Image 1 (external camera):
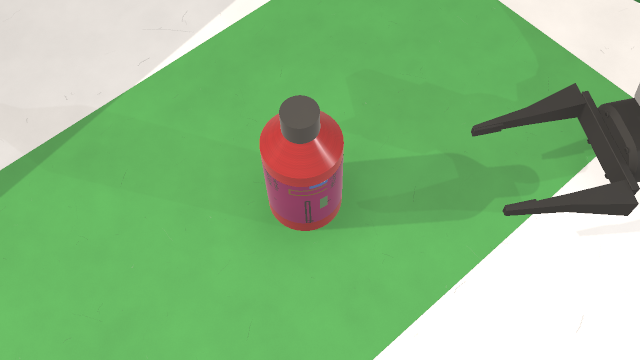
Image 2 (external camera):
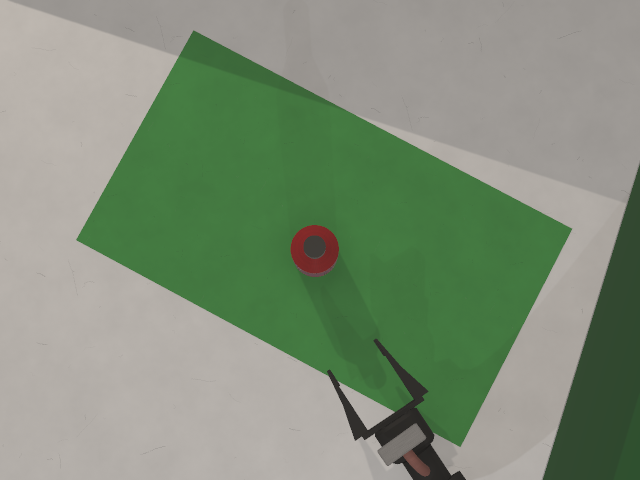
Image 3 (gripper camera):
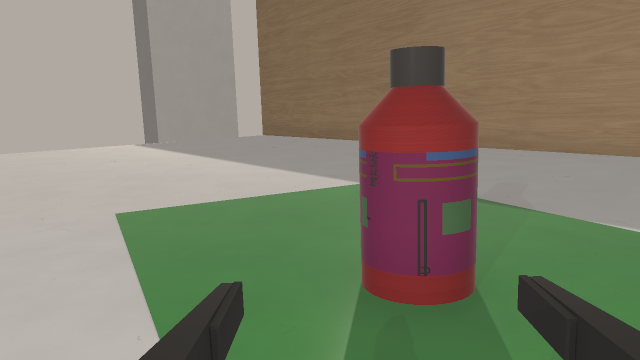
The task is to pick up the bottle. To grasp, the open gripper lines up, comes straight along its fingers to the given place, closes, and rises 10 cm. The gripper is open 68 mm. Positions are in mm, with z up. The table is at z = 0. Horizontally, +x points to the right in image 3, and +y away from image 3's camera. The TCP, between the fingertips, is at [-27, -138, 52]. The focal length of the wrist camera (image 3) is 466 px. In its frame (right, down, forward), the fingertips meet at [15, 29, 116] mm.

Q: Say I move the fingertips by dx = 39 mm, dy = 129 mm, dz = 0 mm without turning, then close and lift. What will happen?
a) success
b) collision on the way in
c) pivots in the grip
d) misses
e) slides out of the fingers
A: a

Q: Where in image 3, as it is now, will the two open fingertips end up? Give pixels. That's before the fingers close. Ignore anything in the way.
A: [356, 194] and [487, 191]

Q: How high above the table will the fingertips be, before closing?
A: 52 mm
